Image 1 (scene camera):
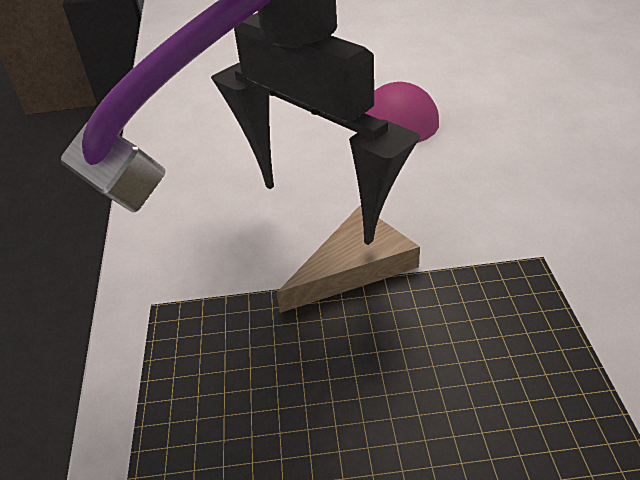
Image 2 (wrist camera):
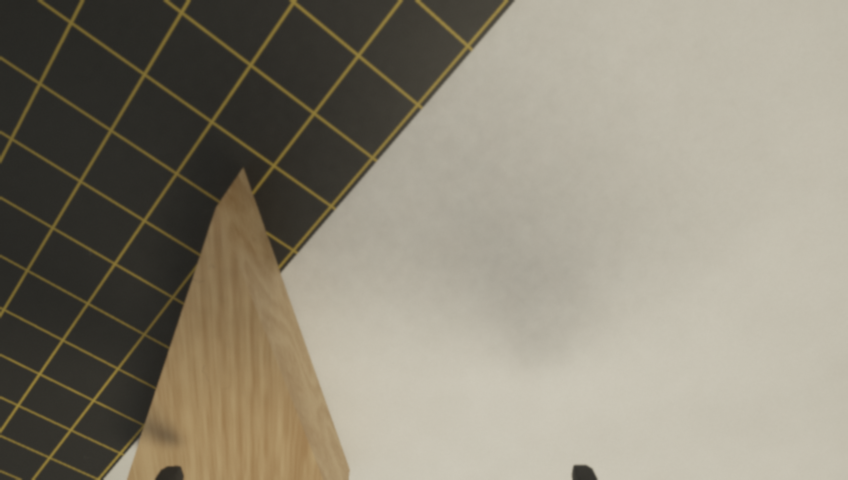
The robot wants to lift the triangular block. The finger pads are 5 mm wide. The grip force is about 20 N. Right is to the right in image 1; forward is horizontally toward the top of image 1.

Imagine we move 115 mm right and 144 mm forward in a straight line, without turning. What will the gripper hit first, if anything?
The dome
